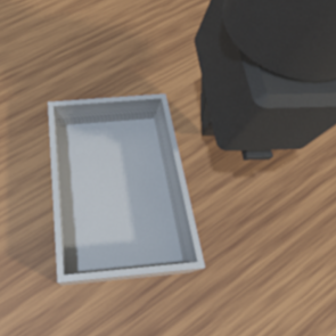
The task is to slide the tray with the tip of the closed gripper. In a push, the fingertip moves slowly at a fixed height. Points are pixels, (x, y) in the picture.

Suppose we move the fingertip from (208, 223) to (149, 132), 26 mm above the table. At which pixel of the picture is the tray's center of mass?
(115, 186)

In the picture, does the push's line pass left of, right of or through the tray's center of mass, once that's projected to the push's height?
Right of it

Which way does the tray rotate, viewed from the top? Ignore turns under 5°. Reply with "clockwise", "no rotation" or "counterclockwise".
counterclockwise
